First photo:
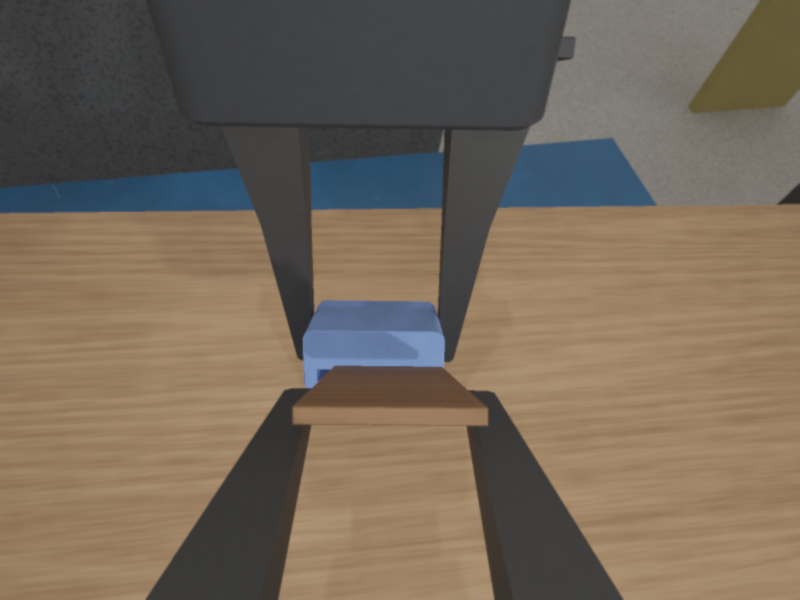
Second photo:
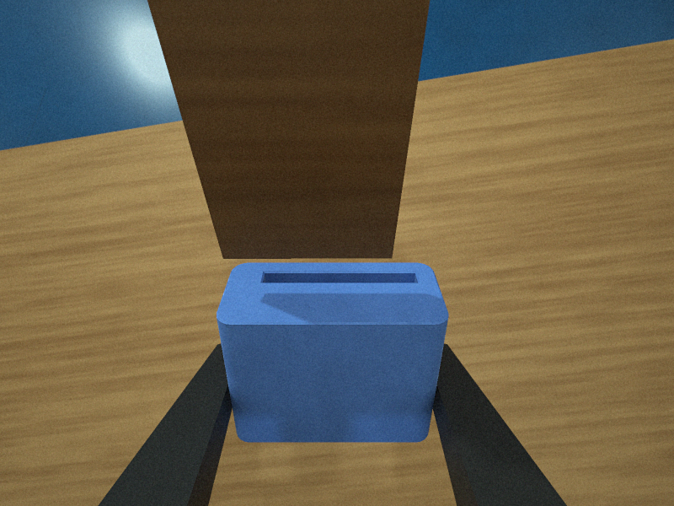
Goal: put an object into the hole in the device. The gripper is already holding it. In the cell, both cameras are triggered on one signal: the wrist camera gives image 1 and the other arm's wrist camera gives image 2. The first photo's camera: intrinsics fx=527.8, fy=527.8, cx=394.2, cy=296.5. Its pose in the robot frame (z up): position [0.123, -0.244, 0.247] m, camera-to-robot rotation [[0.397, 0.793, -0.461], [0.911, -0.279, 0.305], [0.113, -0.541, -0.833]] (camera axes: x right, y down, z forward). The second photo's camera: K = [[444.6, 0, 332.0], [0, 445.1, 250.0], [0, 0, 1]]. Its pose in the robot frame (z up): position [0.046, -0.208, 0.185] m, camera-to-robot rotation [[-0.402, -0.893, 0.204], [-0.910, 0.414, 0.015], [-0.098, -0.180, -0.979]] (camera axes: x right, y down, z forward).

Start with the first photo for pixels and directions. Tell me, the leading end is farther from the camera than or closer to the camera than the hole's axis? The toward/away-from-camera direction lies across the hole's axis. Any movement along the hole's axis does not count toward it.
Closer
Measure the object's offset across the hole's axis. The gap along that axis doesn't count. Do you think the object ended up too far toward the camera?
Yes
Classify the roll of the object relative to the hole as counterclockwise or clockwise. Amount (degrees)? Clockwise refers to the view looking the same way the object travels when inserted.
0 degrees
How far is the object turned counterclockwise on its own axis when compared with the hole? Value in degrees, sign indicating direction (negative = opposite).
0
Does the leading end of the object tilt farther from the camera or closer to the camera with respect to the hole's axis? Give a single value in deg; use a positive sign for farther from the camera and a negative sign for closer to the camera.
+18
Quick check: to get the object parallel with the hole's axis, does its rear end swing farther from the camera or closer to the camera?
Farther
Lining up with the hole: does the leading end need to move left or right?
Left
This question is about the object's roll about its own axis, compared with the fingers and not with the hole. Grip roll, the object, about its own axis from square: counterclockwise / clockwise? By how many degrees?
0 degrees
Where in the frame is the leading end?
(388, 370)
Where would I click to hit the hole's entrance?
(368, 376)
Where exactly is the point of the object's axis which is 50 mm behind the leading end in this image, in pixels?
(389, 395)
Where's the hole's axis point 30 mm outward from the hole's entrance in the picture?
(363, 421)
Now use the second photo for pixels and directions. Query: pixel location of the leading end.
(307, 253)
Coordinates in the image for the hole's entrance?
(340, 276)
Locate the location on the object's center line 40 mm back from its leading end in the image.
(293, 50)
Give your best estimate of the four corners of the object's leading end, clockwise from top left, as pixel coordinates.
(225, 248), (390, 247), (391, 258), (223, 259)
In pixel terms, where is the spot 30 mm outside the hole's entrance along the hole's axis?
(341, 143)
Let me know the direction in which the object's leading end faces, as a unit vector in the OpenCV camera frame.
[0.01, 0.66, 0.75]
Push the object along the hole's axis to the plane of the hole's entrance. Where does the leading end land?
(309, 293)
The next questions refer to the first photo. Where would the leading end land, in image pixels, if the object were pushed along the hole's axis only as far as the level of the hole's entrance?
(388, 358)
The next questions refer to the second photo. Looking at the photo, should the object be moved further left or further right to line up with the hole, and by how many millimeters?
Further right, 6.7 mm
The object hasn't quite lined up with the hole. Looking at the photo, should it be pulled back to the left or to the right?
It should be pulled back to the right.
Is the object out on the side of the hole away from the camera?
No
